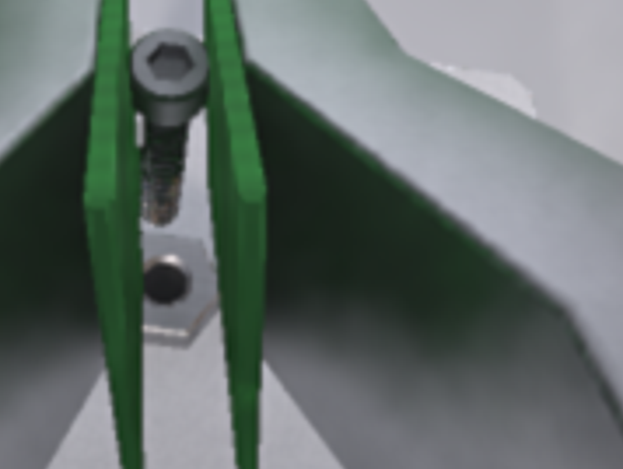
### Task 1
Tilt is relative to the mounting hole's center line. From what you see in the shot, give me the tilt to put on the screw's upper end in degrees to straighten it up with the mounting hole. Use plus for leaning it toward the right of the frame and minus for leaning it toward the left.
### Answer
-3°

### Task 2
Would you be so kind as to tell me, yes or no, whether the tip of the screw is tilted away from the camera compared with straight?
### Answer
Yes

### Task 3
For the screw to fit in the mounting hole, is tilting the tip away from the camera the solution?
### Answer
No

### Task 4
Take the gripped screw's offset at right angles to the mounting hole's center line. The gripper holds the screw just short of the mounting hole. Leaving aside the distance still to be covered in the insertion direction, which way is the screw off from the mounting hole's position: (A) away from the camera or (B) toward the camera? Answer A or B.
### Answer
A

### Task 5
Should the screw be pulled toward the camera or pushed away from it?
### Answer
pulled

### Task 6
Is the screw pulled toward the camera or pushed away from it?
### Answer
pushed
